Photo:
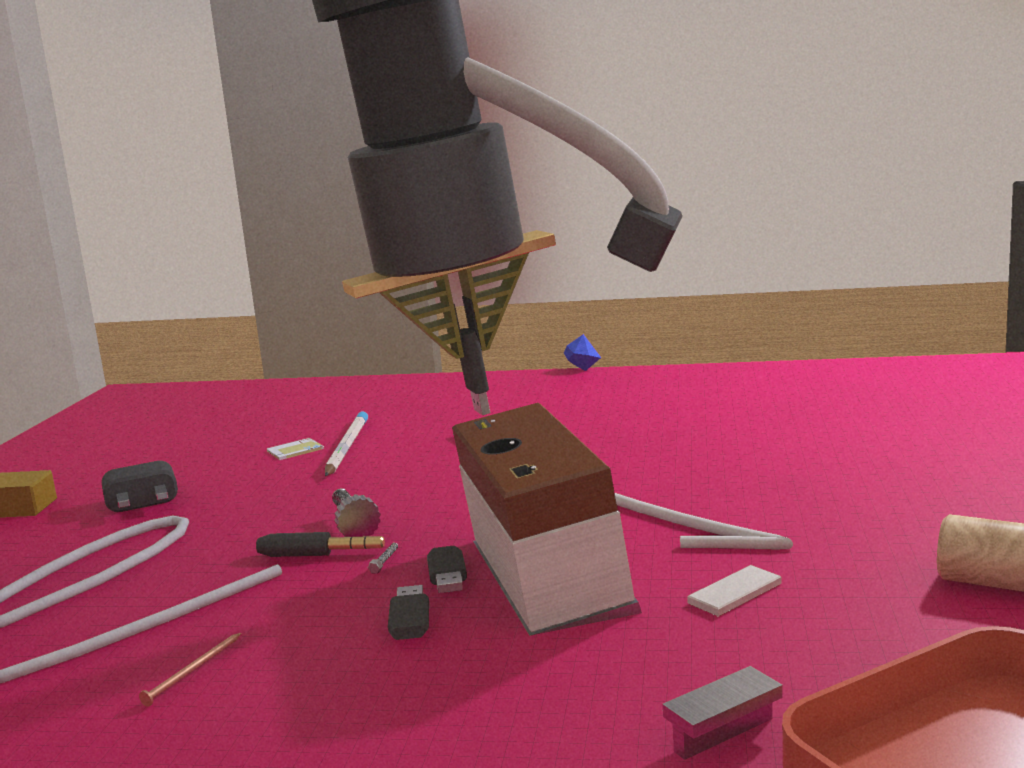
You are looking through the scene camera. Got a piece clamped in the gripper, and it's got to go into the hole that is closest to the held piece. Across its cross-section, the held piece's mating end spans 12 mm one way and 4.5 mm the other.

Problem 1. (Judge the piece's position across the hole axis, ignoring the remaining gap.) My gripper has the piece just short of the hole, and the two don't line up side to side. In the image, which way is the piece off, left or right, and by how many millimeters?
Right, 1.1 mm
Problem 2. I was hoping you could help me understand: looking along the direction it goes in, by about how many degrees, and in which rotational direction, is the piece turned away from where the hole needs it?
7° counterclockwise
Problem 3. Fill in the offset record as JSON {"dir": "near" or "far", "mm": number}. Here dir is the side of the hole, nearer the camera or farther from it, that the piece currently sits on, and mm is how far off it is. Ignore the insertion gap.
{"dir": "near", "mm": 5.0}
